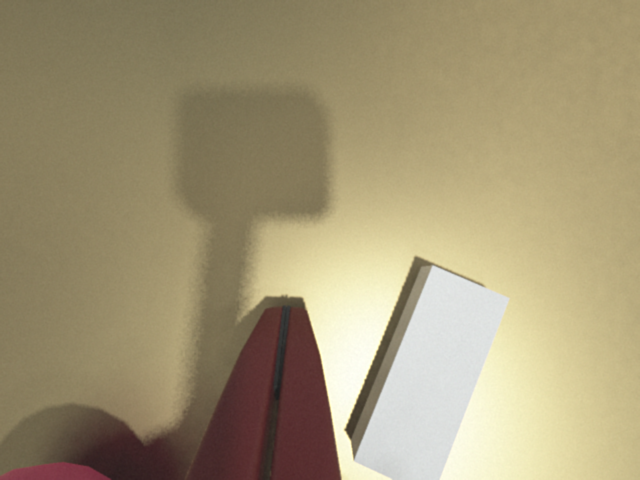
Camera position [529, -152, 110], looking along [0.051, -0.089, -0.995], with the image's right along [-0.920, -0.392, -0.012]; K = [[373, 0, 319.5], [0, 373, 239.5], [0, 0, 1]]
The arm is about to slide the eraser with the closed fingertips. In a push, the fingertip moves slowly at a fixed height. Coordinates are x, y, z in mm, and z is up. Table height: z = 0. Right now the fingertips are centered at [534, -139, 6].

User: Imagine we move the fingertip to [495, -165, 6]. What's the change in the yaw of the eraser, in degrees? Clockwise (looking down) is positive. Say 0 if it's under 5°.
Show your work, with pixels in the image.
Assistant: The push goes from [287, 312] to [456, 283].
In the image, it goes mostly right.
The center of mass is at [426, 372].
The push's line passes above the center of mass.
Pushing right, above the center of mass, turns it clockwise.
Answer: 36
